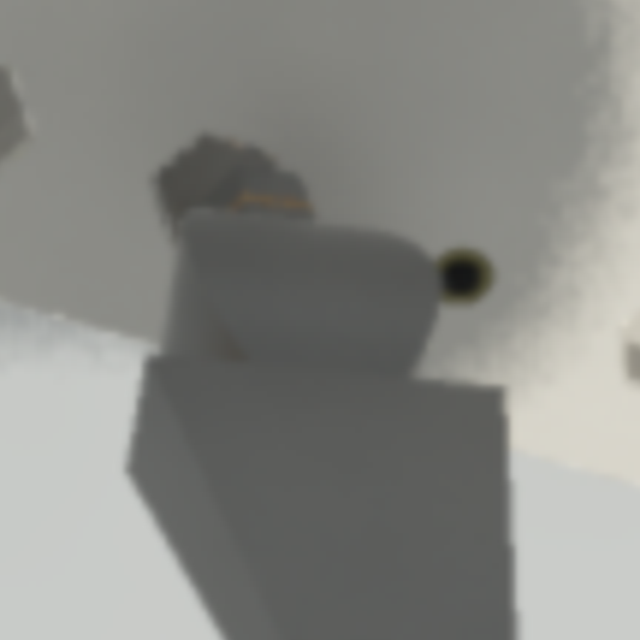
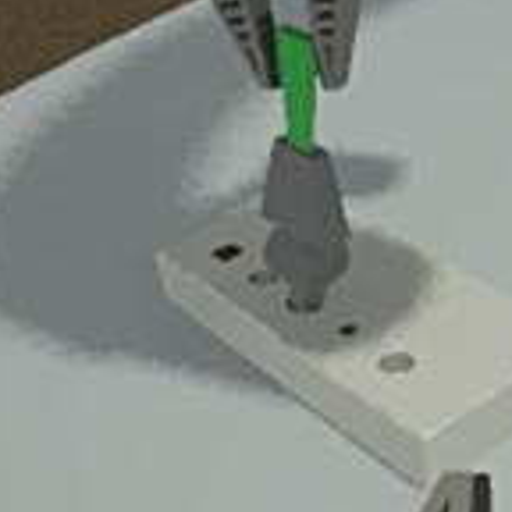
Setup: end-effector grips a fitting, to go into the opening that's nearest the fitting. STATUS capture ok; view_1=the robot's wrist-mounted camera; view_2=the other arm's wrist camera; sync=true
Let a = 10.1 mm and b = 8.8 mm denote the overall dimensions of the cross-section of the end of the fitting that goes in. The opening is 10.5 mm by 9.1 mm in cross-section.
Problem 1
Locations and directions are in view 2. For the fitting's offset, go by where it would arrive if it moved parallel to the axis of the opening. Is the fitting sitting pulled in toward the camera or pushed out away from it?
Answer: Pulled in toward the camera, 2.3 mm.
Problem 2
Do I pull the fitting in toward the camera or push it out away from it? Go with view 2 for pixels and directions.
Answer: Push it out away from the camera, 2.3 mm.
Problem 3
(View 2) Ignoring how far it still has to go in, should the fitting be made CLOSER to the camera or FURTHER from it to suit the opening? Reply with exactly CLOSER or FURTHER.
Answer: FURTHER
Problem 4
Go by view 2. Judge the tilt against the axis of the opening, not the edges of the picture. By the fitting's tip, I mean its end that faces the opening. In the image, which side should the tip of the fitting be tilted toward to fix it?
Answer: Right
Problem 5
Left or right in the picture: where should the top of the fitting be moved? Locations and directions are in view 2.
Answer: Left
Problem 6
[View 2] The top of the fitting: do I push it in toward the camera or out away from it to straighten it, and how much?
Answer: Out away from the camera, 7.3 degrees
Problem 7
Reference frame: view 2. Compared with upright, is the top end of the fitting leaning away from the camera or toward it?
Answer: toward
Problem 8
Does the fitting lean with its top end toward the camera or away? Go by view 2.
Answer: toward
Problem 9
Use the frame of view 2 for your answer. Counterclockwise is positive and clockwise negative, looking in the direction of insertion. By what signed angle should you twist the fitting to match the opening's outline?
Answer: -7.0°
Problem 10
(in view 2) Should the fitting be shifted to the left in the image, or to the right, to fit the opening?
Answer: It should be shifted to the left.
